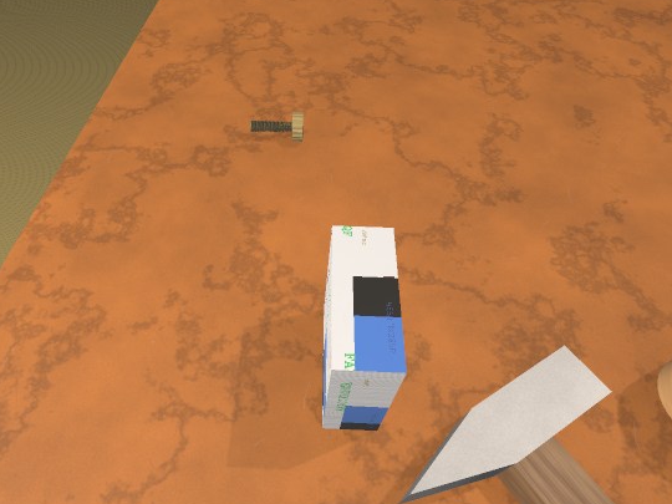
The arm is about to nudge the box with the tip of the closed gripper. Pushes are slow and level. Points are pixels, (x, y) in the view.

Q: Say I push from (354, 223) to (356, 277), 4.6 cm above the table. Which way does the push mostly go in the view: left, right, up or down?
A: down

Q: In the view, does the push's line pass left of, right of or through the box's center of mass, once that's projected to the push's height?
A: Through it

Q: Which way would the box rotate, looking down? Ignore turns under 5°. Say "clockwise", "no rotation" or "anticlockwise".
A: no rotation
